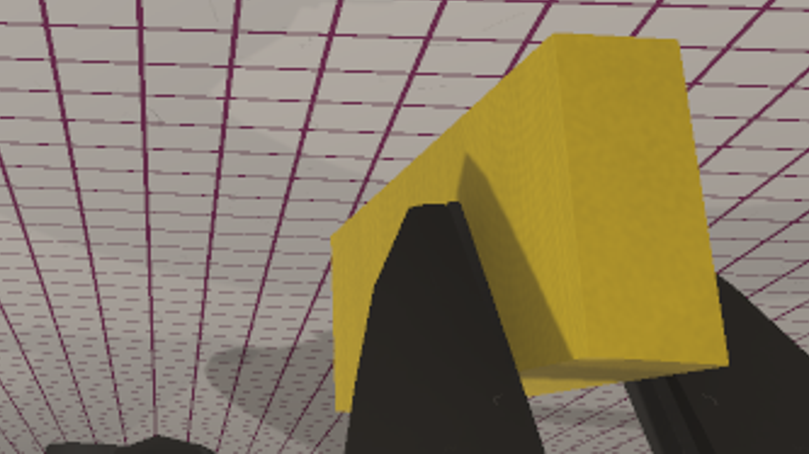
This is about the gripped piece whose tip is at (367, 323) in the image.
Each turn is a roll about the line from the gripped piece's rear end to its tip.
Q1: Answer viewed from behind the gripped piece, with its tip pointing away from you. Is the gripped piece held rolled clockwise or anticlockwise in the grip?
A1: clockwise
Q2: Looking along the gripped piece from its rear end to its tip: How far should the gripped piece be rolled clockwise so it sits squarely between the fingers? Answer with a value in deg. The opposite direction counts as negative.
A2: -3.5
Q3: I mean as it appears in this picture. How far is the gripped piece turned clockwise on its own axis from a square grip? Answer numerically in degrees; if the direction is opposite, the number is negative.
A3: +3.5
